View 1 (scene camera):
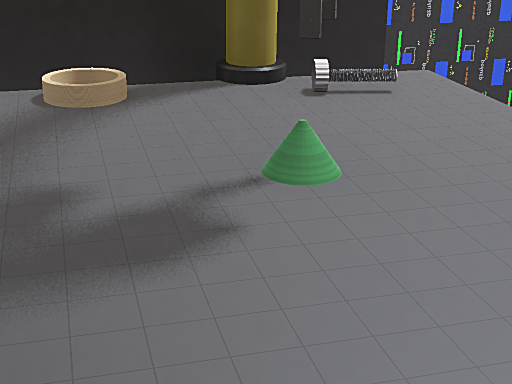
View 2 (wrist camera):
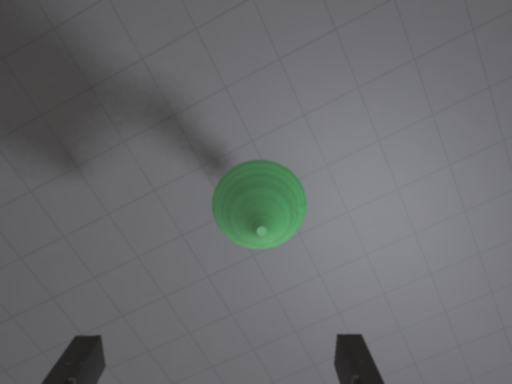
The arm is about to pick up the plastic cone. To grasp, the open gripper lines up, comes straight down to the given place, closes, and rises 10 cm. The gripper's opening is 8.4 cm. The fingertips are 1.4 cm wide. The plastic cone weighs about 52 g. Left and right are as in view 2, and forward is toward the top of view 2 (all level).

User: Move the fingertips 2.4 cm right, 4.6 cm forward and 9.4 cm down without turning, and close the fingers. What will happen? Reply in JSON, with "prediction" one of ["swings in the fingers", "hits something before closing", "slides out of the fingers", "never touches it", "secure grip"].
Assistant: {"prediction": "never touches it"}
